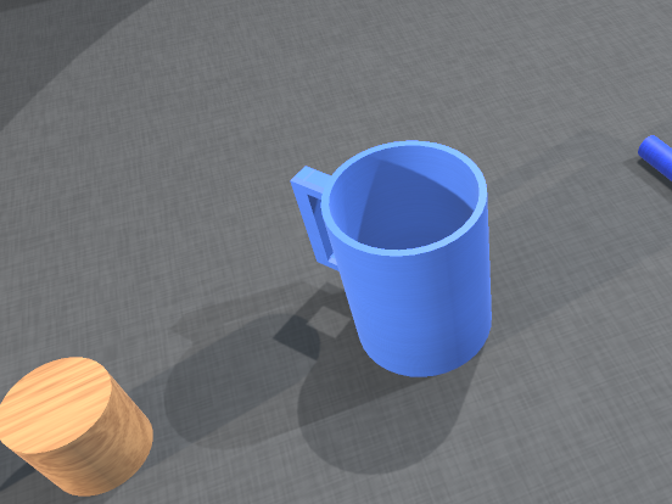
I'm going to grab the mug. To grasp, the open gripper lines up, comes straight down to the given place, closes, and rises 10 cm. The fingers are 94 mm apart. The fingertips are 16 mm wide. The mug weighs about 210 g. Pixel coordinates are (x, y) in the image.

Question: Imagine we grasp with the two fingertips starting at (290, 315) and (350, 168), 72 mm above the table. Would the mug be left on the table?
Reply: No
